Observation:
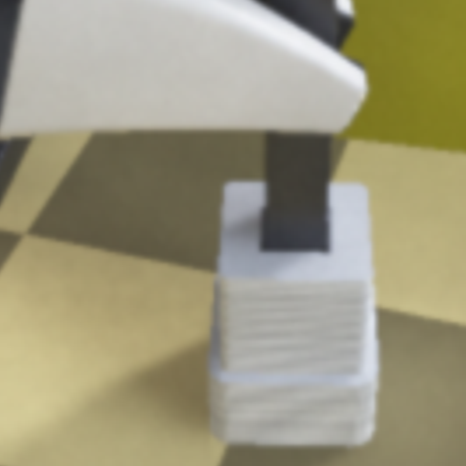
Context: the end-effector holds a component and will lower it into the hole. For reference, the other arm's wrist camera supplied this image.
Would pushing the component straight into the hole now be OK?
Yes. It's lined up and straight, so push it straight in.
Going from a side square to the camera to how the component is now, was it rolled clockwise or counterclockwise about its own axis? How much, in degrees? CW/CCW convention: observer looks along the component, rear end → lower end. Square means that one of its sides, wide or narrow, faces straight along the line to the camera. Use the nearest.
1.0 degrees counterclockwise
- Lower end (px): (295, 227)
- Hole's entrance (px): (295, 229)
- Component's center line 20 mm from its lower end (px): (298, 127)
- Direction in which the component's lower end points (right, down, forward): [-0.01, 0.80, 0.60]
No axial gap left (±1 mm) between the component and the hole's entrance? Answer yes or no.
Yes
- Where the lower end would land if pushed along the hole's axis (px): (295, 228)
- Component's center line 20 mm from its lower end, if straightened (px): (298, 127)
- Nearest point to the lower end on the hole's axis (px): (295, 228)
